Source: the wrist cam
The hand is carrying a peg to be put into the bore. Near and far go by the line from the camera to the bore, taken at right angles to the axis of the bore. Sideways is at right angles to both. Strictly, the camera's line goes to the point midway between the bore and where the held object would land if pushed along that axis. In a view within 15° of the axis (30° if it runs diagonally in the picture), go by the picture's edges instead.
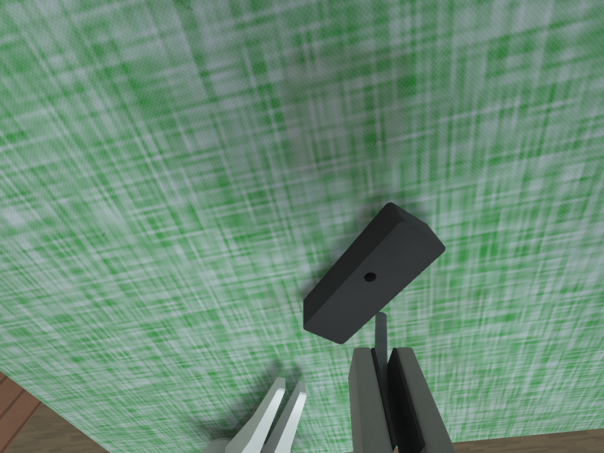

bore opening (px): (370,277)
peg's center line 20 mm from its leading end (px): (380,365)
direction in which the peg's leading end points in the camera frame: [0.22, -0.64, 0.74]
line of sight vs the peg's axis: 57°
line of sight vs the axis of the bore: 43°
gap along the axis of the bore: 27.2 mm
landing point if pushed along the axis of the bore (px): (366,269)
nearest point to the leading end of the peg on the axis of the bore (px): (384,322)
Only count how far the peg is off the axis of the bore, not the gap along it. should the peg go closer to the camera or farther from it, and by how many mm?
farther from the camera, 5.3 mm
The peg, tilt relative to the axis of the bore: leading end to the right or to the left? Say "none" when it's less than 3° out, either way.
right
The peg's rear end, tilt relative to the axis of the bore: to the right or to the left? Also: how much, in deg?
left, 16°
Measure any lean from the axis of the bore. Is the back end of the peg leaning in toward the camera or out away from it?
away
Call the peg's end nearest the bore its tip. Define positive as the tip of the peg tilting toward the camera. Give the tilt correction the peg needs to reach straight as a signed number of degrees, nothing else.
-5
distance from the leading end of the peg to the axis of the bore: 5.3 mm
